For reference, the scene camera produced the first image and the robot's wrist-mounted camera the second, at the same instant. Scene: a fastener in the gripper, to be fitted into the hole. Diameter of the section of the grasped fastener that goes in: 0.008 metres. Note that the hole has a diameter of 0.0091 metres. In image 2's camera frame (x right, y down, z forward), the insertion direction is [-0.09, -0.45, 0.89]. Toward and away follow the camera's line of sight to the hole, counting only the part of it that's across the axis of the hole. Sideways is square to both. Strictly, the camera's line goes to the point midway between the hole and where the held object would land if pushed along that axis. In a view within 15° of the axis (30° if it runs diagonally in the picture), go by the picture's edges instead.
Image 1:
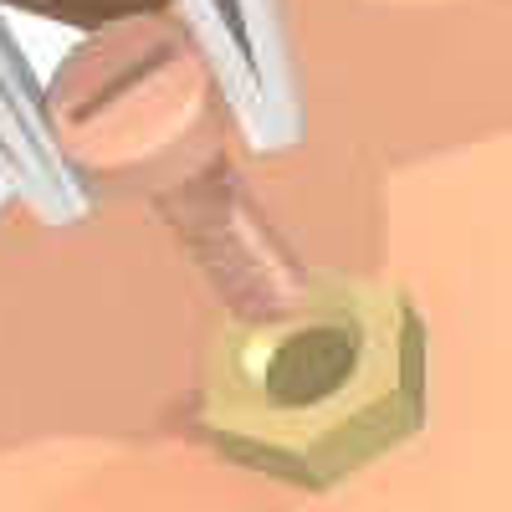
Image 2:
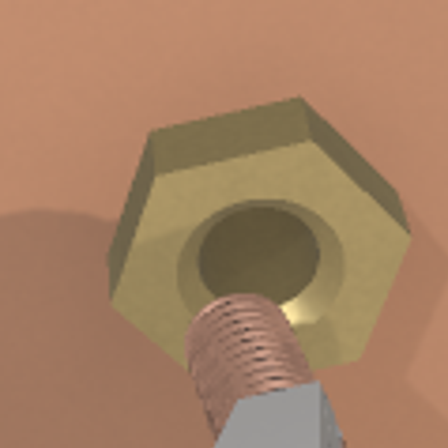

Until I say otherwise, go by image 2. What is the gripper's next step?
Tilt the fastener's tail end 7.1° to the left, pivoting on its tip. Move the fastener 2.6 mm to the right and 0.7 mm nearer to the camera. Then guide it straight in.
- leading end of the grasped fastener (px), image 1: (270, 291)
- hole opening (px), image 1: (302, 355)
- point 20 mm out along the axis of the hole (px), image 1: (220, 225)
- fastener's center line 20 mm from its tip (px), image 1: (189, 177)
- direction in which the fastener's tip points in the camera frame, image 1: [0.34, 0.44, 0.83]
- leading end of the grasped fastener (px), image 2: (236, 338)
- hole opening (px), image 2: (261, 271)
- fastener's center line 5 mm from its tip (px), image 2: (251, 376)
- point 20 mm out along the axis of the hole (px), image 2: (292, 436)
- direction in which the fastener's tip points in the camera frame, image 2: [-0.21, -0.40, 0.89]
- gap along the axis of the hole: 6.9 mm
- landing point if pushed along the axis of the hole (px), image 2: (228, 285)
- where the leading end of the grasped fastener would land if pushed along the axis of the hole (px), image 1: (298, 334)
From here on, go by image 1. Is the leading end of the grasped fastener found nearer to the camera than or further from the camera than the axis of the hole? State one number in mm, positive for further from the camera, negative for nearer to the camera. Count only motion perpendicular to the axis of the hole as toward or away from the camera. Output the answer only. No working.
2.6
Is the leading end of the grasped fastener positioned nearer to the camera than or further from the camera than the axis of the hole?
further
